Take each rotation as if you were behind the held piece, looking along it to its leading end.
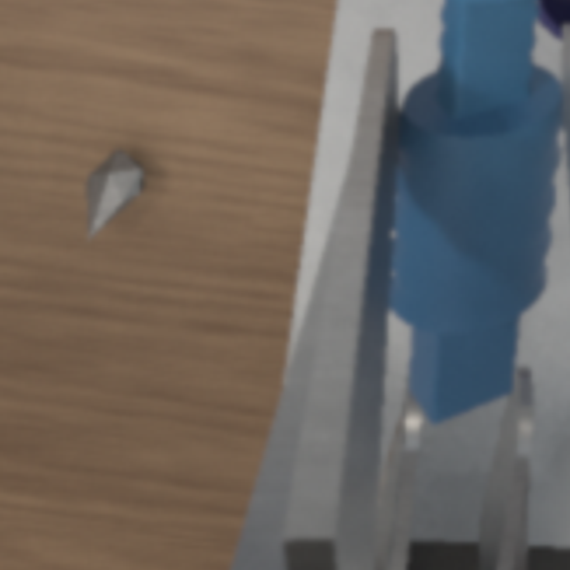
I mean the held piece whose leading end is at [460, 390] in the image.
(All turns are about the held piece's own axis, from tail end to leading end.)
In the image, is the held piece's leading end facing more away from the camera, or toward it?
Away
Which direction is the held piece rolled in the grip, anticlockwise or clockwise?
Anticlockwise
